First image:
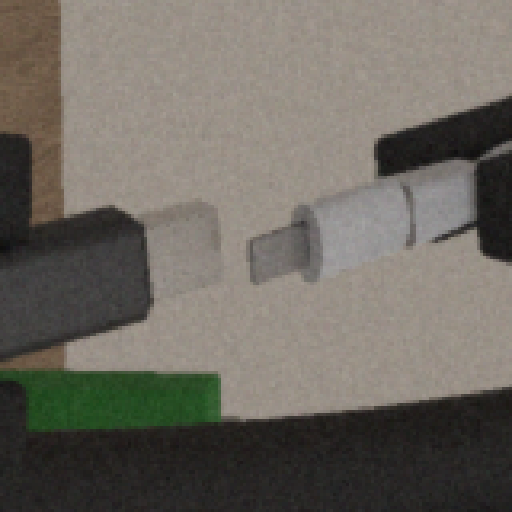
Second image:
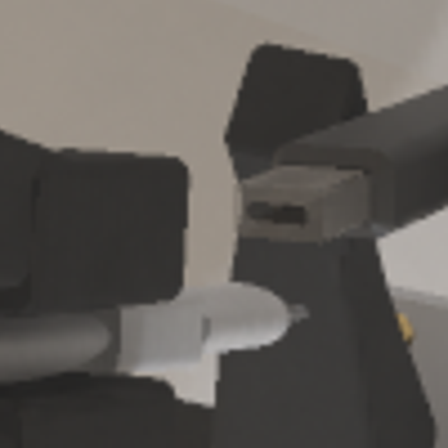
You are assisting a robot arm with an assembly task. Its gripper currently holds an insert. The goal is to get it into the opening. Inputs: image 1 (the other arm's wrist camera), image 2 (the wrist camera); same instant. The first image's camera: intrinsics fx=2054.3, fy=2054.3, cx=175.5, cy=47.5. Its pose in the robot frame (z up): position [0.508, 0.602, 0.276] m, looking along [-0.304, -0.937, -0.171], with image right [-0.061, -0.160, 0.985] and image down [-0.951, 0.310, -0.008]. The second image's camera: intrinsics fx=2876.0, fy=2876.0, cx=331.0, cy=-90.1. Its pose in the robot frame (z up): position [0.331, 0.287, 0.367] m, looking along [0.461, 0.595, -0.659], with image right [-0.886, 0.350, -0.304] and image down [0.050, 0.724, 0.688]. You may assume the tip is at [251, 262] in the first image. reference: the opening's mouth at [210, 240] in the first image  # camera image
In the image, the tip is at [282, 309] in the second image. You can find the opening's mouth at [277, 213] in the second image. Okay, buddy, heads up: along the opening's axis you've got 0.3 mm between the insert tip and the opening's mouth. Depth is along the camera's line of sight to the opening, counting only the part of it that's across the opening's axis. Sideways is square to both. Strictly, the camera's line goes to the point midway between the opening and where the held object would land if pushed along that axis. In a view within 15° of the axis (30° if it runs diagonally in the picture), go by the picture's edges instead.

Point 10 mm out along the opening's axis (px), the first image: [301, 215]
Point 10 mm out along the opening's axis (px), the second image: [209, 240]
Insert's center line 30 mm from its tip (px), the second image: [70, 336]
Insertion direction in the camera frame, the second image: [0.45, -0.10, 0.89]
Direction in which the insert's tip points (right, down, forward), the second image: [0.43, 0.07, 0.90]
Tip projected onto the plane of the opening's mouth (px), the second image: [283, 308]
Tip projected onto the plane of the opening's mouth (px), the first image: [249, 263]
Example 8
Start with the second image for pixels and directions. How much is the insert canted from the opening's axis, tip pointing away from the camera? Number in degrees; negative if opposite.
+5
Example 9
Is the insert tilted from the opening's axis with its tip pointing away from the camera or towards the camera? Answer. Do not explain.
Away
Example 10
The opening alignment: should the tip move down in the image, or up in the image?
Up
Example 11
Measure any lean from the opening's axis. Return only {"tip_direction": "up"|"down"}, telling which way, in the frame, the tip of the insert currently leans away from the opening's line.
{"tip_direction": "down"}
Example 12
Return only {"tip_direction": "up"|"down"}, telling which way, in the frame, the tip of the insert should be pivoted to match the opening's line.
{"tip_direction": "up"}
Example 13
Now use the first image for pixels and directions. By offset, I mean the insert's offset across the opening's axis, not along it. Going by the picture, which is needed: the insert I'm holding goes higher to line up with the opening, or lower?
higher
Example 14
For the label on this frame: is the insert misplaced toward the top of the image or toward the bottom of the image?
Bottom
